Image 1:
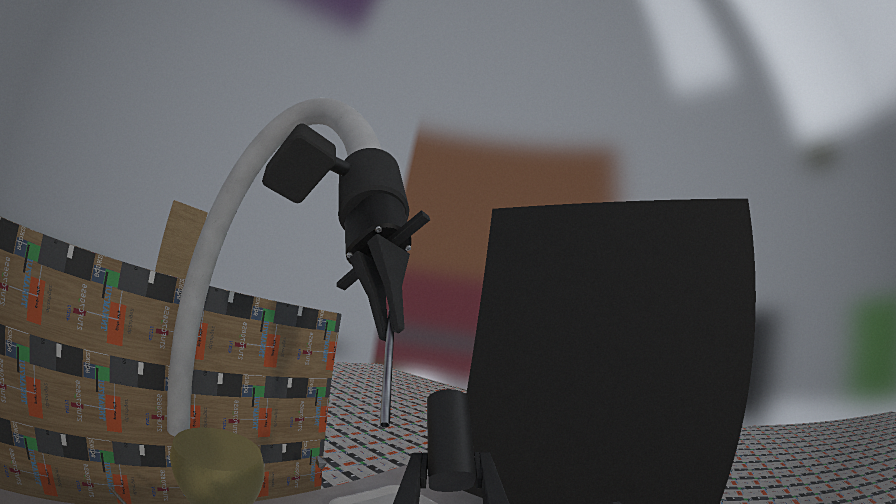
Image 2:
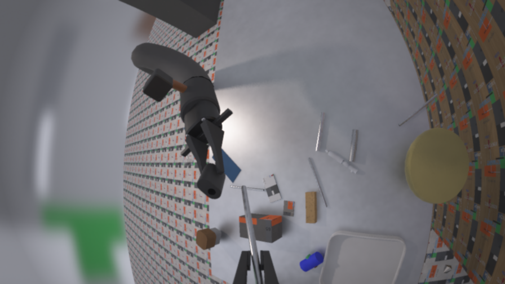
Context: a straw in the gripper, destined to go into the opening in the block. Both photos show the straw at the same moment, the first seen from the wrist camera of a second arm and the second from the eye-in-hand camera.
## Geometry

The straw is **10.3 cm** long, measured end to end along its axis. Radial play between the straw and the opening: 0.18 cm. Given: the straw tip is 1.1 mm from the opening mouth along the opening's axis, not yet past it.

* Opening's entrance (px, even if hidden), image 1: [447, 410]
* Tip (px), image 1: [384, 424]
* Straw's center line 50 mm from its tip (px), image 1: [388, 356]
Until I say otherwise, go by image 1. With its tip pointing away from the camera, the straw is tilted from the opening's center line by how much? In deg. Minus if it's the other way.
-9.1
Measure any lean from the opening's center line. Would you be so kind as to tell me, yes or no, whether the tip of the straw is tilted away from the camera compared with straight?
No
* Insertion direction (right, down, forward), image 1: [0.05, 0.54, -0.84]
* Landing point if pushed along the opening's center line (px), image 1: [384, 426]
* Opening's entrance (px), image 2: [211, 191]
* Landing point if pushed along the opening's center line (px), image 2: [243, 186]
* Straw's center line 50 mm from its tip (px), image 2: [250, 227]
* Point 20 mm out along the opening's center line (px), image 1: [444, 373]
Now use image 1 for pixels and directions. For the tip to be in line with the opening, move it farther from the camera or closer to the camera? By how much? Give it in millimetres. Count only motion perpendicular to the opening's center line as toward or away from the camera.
Closer, 19 mm
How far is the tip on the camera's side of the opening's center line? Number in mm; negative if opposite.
-19
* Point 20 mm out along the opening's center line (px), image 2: [207, 204]
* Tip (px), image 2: [243, 187]
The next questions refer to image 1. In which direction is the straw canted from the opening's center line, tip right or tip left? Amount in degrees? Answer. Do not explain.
Right, 1.9°
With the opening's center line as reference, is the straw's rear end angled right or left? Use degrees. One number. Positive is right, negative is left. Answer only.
-1.9
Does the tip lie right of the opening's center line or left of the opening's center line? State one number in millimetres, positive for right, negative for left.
-28
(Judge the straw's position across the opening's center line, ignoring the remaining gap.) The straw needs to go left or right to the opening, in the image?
Right
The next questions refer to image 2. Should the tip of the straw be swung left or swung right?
It should be swung right.
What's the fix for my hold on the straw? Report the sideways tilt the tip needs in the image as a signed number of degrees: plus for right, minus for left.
8.8°
